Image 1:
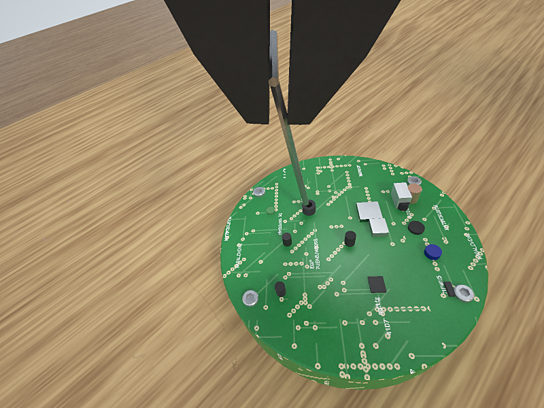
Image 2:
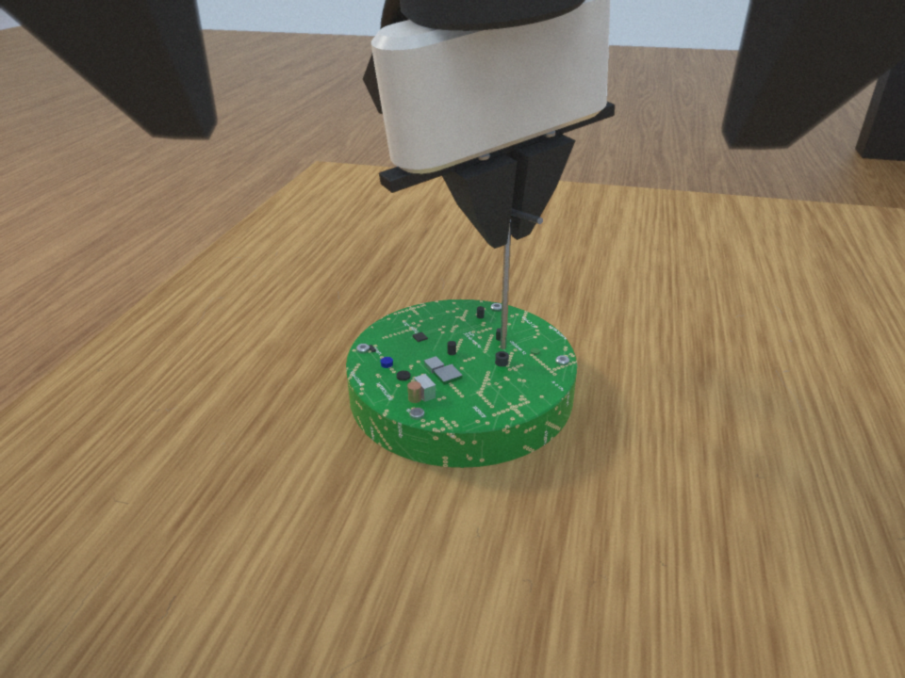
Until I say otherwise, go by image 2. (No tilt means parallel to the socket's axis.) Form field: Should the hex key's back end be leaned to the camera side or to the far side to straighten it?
The back end should be leaned 11° to the camera side.
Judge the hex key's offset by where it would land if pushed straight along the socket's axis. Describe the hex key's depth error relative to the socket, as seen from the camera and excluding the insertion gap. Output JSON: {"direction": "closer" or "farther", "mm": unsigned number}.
{"direction": "farther", "mm": 2.0}
